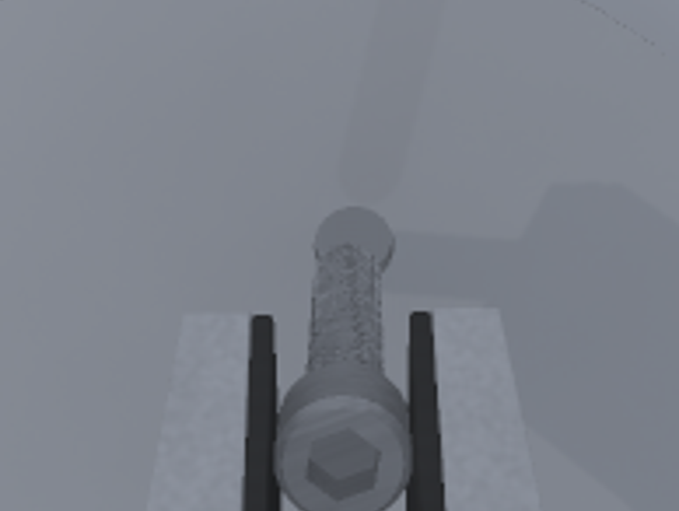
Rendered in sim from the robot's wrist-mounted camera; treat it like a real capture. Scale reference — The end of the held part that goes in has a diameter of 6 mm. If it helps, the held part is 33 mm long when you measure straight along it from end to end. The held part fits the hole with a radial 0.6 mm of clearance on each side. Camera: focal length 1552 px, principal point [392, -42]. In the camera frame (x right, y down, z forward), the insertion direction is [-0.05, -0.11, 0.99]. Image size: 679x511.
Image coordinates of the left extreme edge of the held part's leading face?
[314, 277]
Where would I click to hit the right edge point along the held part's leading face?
[380, 271]
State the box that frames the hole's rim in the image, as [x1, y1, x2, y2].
[313, 206, 394, 284]
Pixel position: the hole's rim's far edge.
[357, 284]
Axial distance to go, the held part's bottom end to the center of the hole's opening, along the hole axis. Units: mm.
3.9 mm
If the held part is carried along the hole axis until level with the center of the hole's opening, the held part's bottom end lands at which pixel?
[346, 261]
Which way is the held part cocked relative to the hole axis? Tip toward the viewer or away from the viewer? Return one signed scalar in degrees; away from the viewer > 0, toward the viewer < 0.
-4
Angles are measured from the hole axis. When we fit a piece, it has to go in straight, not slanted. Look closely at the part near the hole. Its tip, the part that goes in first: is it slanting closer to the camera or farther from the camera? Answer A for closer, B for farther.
A
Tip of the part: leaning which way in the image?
Right
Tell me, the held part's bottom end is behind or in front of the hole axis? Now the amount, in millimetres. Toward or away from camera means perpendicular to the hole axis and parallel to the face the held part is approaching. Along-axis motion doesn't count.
1.3 mm behind
